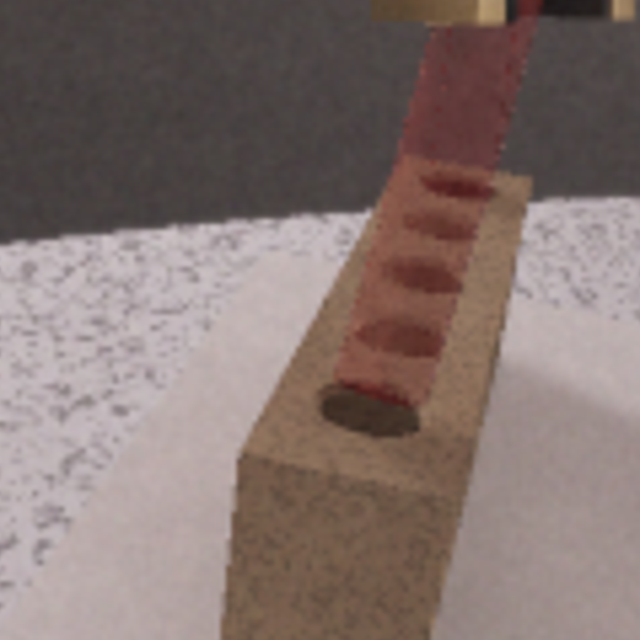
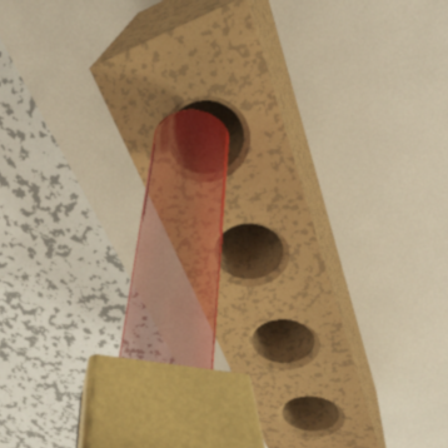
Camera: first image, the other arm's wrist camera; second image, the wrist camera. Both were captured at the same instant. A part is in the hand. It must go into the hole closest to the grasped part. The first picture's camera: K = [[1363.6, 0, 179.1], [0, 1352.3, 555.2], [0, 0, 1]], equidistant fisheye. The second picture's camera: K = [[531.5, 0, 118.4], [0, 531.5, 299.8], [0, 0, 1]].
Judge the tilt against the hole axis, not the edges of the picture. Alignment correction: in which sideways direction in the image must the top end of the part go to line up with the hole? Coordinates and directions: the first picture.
Left
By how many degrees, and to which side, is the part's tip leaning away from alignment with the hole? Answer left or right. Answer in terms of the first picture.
8 degrees, left
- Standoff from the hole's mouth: 4 mm
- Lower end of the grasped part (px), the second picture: (191, 136)
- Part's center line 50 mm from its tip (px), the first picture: (468, 84)
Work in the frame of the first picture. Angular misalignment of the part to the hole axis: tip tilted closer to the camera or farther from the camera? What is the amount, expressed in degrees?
Closer, 20 degrees
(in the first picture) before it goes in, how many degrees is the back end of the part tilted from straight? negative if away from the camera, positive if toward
-20°
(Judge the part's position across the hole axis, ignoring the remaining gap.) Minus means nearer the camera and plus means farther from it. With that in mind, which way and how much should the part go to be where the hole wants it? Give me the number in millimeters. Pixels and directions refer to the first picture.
+4 mm
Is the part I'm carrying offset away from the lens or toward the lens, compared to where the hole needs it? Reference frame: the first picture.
It's offset toward the lens.
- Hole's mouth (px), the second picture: (204, 141)
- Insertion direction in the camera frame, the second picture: [0.23, -0.63, 0.74]
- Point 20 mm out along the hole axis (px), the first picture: (389, 292)
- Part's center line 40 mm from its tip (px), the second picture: (171, 311)
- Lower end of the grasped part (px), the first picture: (378, 394)
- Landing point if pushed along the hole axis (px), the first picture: (374, 418)
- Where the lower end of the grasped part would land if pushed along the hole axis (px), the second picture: (194, 127)
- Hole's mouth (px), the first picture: (372, 407)
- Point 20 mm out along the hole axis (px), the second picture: (192, 186)
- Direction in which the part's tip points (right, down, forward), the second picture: [0.15, -0.87, 0.47]
